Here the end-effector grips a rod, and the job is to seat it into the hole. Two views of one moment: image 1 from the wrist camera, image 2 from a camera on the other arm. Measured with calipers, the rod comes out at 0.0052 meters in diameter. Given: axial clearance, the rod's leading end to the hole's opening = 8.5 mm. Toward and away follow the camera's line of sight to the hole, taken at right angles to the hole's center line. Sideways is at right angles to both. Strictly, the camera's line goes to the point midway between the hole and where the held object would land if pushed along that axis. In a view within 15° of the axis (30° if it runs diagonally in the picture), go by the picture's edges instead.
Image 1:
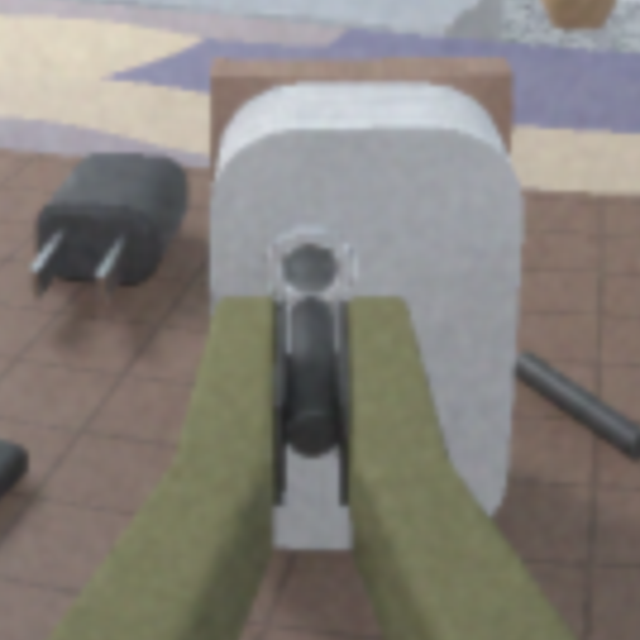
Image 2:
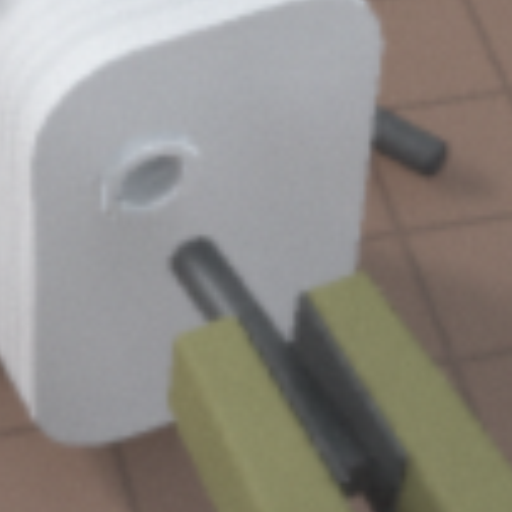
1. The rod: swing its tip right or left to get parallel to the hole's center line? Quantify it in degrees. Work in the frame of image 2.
2° right

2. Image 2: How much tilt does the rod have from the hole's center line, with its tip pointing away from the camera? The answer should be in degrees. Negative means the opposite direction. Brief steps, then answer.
If it were straight, the rod would be seen about 55° from end-on
It's seen about 50° from end-on
Its rear end leans 55 - 50 = 5° closer to the camera, so its tip points farther from the camera
Answer: 5

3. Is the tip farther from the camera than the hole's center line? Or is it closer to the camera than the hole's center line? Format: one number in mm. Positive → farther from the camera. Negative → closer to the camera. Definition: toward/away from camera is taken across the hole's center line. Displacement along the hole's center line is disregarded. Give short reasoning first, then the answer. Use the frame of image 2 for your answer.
Image 2: tip at (191, 254), hole at (152, 184)
Image 1: tip at (311, 315), hole at (310, 271)
Let g be the gap along the axis, d the offset away from image 2's camera, and s the offset to the right in image 2
s ≈ -0.6 mm
In image 2 it looks 7.9 mm out along the axis: 0.8 g + 0.6 d = 7.9
In image 1 it looks 5.2 mm out along the axis: 0.41 g + 0.84 d - 0.35 s = 5.2
Solving: g = 8.5 mm, d = 1.8 mm
Answer: 1.8

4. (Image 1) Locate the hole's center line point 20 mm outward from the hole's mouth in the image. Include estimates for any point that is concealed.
(310, 346)

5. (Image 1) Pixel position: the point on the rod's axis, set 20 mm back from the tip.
(311, 383)

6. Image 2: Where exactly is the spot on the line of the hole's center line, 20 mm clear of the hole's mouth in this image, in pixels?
(244, 324)

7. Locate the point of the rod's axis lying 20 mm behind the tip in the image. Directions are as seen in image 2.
(287, 387)

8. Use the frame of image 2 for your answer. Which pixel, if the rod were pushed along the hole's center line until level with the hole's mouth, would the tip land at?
(153, 196)

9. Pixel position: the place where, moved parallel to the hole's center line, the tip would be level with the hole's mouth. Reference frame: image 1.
(311, 285)
